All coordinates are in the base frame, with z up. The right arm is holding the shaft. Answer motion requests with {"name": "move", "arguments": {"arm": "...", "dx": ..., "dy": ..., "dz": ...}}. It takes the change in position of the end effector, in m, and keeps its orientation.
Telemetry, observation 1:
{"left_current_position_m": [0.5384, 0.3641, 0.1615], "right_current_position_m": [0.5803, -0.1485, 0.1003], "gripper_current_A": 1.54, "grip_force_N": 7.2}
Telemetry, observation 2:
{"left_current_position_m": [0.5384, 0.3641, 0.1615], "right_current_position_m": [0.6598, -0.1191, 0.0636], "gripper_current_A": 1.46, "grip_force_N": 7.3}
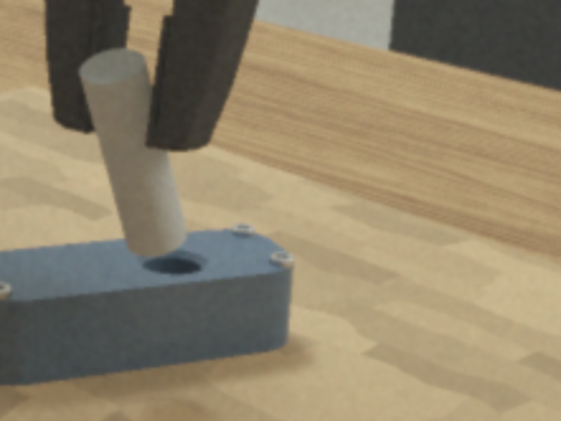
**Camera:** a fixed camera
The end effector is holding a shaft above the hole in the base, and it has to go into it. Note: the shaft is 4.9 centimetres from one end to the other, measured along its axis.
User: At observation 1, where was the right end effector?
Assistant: [0.5803, -0.1485, 0.1003]
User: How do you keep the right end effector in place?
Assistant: {"name": "move", "arguments": {"arm": "right", "dx": 0.0000, "dy": 0.0000, "dz": 0.0000}}
